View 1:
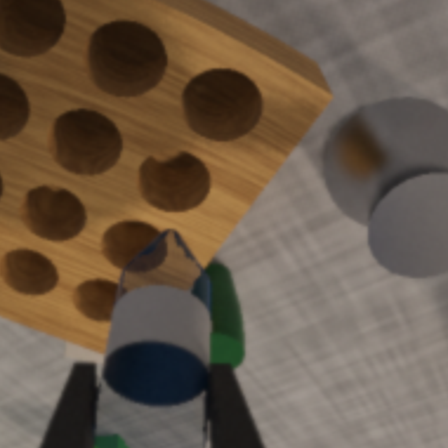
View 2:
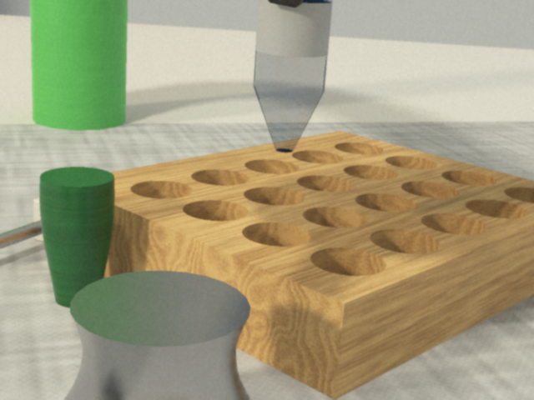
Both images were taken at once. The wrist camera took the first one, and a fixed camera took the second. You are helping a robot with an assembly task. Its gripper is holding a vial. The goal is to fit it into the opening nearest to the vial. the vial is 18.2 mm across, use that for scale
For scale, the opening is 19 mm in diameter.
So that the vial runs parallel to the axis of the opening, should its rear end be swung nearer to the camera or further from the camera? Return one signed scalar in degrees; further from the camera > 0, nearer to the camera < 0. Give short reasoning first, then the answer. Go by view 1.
If it were straight, the vial would be seen about 38° from end-on
It's seen about 38° from end-on
Its rear end leans 38 - 38 = 0°
Final answer: 0
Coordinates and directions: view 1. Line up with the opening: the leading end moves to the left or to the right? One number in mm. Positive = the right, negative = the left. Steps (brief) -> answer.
Leading end at [170, 236], opening at [173, 182]
Gap along the axis ≈ 23.4 mm
Pushed straight in, it lands at [176, 180]
Its miss has a component of 2.6 px to the right
Scale that way ≈ 3.98 px/mm
Offset = 2.6 / 3.98 = 0.7 mm
Final answer: -0.7
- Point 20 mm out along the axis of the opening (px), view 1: [168, 229]
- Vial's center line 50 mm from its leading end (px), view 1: [149, 434]
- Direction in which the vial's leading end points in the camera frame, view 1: [0.07, -0.76, 0.64]
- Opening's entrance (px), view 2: [277, 233]
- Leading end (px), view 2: [284, 150]
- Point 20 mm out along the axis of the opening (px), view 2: [282, 162]
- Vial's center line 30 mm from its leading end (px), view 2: [292, 33]
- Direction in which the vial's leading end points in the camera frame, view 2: [-0.06, 0.95, 0.30]
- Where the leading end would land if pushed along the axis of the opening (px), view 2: [278, 235]
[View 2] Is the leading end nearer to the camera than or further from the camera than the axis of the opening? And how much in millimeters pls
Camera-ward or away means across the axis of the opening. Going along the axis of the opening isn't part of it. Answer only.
Nearer, 0.8 mm
